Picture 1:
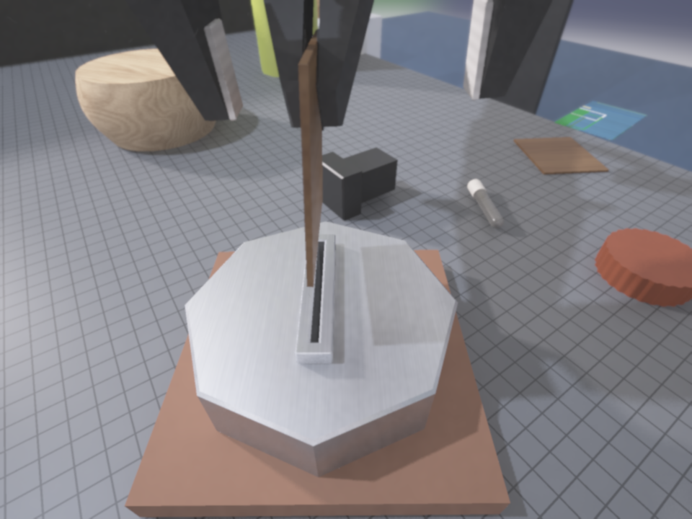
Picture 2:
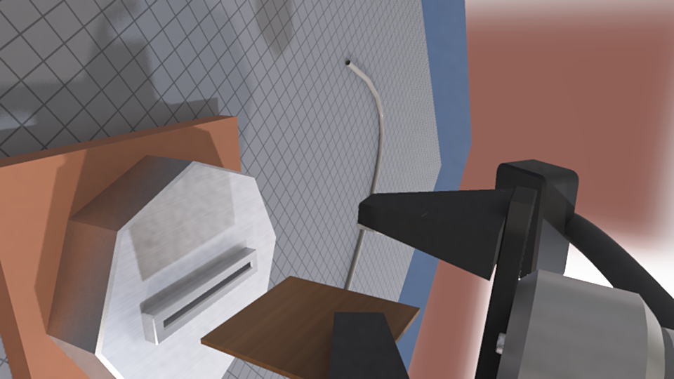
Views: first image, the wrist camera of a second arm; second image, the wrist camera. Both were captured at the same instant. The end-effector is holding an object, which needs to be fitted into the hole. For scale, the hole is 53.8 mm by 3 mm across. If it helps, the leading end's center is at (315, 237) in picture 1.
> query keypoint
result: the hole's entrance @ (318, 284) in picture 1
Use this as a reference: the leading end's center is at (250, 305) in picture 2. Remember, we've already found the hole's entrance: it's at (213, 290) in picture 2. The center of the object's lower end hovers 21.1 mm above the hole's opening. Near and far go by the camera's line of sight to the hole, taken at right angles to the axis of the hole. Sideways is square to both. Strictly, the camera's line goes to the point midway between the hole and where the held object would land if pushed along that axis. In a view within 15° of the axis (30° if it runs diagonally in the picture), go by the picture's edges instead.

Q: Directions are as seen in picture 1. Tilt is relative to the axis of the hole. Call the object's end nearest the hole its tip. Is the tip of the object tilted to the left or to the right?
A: The tip is tilted to the left.

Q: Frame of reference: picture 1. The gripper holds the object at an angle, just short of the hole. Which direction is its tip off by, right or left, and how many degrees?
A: Left, 3 degrees

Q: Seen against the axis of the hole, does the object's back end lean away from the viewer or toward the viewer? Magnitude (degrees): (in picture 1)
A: away, 4°

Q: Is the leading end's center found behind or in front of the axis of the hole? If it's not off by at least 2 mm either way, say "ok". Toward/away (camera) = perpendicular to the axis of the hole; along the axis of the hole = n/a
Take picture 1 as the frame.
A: behind

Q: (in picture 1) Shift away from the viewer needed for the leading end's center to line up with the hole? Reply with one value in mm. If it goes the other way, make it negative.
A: -3

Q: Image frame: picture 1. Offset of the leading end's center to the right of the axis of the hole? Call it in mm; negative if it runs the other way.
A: 1

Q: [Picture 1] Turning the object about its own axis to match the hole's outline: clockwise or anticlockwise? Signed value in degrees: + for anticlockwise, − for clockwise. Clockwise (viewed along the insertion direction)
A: 0

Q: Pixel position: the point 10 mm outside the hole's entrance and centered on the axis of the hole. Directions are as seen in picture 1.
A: (316, 265)

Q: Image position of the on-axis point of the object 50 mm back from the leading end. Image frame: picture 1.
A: (313, 89)

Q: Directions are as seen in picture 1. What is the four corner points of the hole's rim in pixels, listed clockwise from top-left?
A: (318, 240), (324, 240), (318, 341), (310, 341)

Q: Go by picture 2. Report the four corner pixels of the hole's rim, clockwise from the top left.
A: (164, 321), (251, 261), (252, 267), (165, 328)

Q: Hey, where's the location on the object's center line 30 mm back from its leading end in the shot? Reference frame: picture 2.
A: (313, 324)

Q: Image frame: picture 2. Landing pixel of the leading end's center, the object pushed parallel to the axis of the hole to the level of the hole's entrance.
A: (209, 293)

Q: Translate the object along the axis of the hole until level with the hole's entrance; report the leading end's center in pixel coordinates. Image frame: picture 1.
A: (319, 279)

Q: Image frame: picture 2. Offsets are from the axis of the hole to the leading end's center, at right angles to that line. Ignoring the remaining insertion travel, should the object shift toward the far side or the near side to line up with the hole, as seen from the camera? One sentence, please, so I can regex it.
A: It should shift toward the far side.

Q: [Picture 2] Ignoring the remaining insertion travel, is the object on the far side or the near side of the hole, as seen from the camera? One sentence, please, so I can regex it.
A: It is on the near side.
